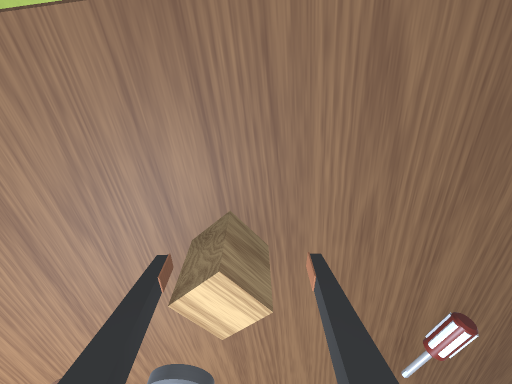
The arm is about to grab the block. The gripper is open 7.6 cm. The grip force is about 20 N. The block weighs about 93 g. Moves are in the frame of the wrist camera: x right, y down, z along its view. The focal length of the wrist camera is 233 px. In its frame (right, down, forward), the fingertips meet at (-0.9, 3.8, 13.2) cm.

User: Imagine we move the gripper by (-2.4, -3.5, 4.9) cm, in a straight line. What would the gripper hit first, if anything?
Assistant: Nothing

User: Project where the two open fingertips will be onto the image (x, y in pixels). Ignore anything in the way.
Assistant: (164, 197) and (261, 196)

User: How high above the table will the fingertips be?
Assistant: 0.6 cm
